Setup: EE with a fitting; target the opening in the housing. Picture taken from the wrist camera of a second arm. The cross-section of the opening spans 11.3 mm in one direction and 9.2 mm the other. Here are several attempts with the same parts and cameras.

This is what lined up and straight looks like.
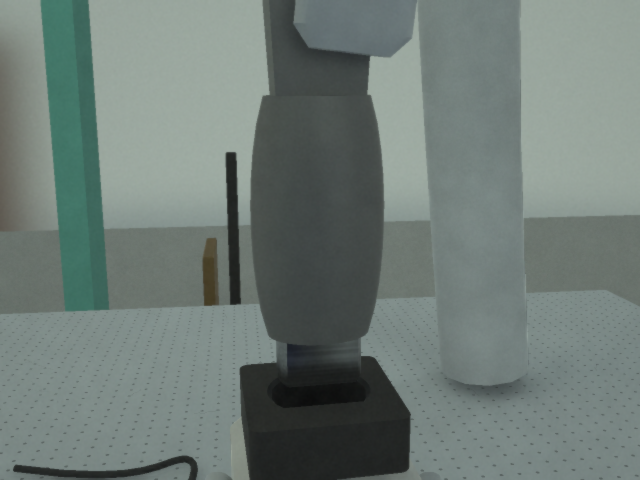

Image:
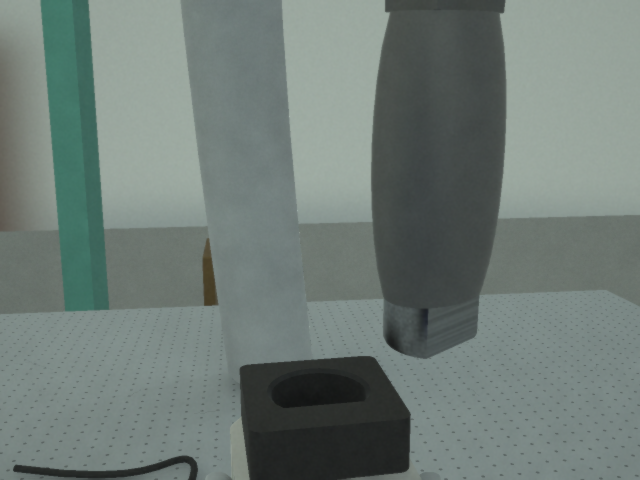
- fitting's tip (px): [430, 339]
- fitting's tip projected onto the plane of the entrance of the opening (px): [427, 422]

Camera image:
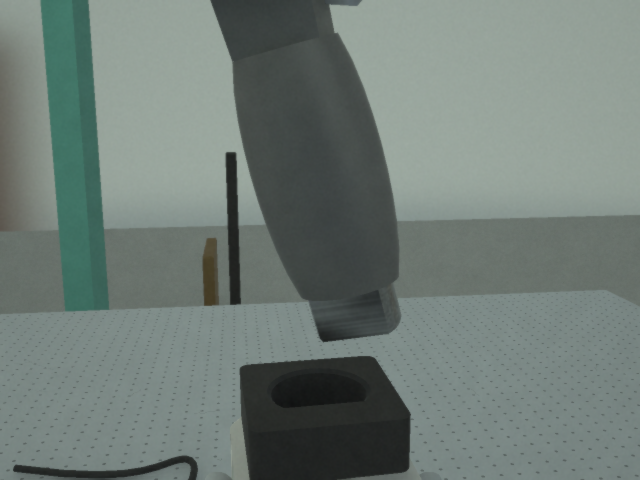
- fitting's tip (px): [360, 327]
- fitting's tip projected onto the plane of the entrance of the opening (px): [359, 389]

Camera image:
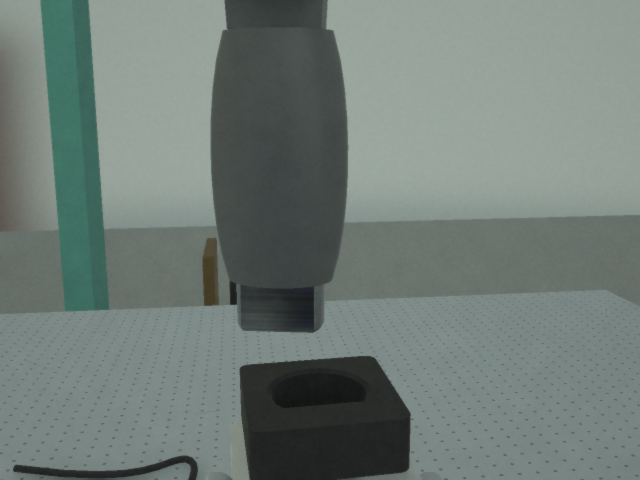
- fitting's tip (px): [281, 323]
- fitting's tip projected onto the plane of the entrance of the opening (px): [282, 391]

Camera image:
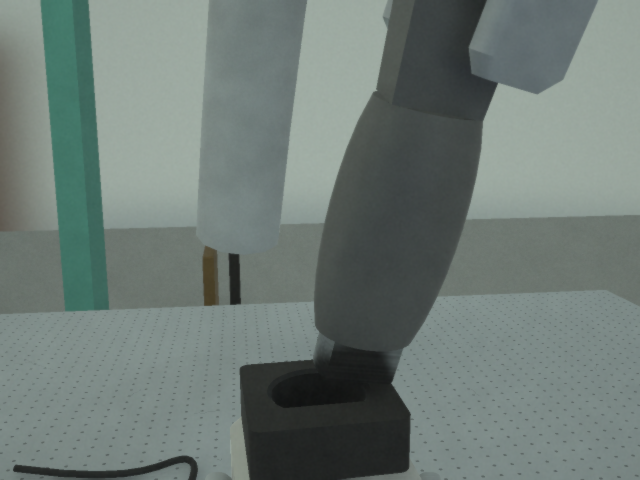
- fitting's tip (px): [352, 368]
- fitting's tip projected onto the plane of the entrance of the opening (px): [352, 386]

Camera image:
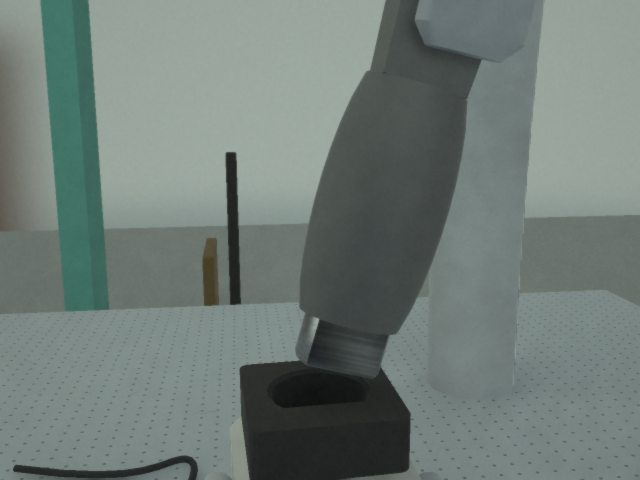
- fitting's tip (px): [335, 364]
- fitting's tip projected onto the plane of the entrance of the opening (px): [335, 396]

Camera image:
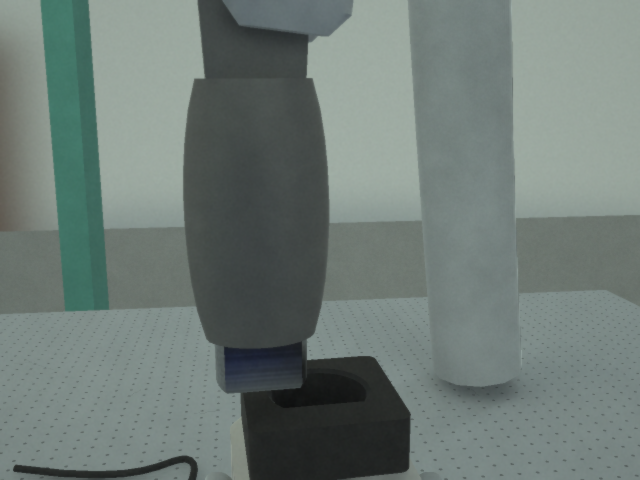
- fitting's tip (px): [262, 380]
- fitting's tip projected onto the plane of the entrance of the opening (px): [262, 410]

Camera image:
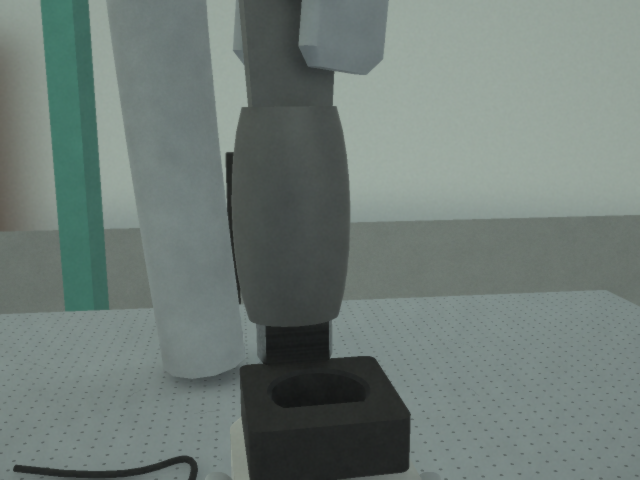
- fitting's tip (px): [294, 355]
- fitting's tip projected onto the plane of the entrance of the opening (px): [294, 357]
